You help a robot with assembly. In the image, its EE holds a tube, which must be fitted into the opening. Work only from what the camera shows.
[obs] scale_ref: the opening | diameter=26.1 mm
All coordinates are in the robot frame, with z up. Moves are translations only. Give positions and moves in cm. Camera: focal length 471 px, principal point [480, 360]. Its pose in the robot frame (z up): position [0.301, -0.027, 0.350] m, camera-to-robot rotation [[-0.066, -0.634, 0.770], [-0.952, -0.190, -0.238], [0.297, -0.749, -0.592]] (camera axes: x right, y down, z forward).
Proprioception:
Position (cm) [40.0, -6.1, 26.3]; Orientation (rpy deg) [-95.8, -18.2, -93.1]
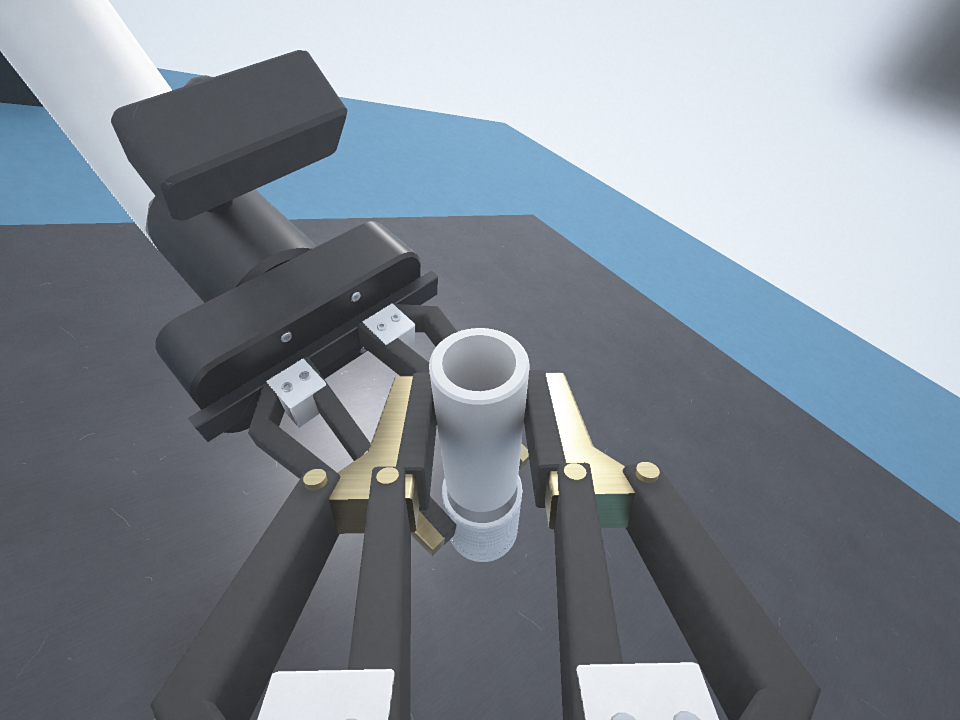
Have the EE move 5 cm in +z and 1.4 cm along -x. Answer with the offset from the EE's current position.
[-1.4, 0.0, 5.0]
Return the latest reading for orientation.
[-95.8, -18.2, -93.1]
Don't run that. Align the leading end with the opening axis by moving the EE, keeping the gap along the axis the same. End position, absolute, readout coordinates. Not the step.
[40.3, -6.1, 26.3]
